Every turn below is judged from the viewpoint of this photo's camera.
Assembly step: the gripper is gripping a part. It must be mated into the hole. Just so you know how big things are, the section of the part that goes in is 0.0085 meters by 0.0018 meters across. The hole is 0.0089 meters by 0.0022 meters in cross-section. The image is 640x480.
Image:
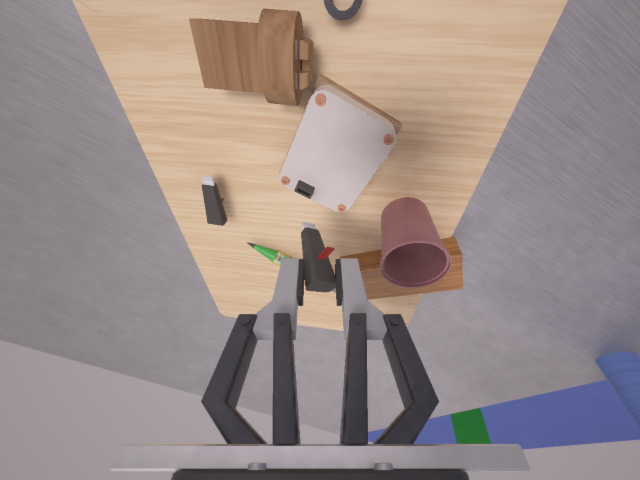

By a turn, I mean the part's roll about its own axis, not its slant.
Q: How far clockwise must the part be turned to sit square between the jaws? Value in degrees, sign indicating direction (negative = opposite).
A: -30.8
